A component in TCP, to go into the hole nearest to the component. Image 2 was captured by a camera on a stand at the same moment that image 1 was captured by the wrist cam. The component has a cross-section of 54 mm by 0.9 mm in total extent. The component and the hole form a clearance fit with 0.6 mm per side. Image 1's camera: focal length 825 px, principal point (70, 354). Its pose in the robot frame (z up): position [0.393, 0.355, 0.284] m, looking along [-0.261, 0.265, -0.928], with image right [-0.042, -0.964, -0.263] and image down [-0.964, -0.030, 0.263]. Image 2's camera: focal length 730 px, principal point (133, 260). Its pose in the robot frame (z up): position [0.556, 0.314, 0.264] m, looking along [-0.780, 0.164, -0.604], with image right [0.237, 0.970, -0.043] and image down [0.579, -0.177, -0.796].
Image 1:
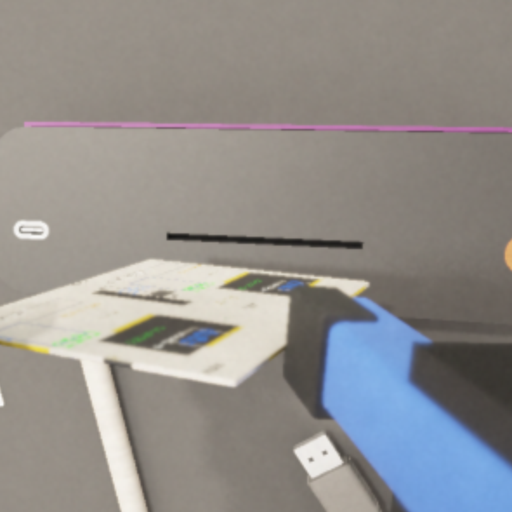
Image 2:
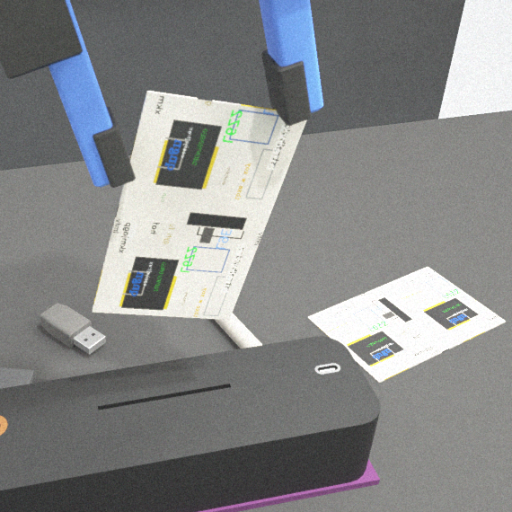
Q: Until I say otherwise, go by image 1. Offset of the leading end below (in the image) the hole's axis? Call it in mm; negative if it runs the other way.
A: 1.7
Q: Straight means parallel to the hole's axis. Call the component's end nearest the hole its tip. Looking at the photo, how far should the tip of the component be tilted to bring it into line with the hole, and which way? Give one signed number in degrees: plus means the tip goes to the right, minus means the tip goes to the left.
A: -16°
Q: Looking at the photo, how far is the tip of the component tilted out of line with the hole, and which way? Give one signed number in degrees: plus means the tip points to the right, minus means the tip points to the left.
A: 16°
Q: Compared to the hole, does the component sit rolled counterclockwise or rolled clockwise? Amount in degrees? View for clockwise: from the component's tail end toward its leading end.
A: 0 degrees
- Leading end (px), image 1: (252, 271)
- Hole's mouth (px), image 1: (261, 240)
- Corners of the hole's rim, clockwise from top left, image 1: (167, 232), (362, 241), (361, 249), (167, 240)
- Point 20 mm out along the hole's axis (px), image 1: (258, 251)
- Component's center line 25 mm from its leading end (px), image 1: (214, 289)
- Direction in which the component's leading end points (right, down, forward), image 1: [0.51, -0.23, 0.83]
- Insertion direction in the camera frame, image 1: [0.26, -0.26, 0.93]
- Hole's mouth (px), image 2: (164, 396)
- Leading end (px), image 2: (162, 315)
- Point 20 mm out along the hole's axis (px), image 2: (164, 361)
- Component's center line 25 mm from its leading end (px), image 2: (179, 261)
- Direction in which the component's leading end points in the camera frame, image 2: [-0.22, 0.81, 0.55]
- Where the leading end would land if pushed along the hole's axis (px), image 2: (164, 393)
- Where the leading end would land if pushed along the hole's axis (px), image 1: (261, 246)
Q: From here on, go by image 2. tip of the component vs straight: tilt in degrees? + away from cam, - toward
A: -3°
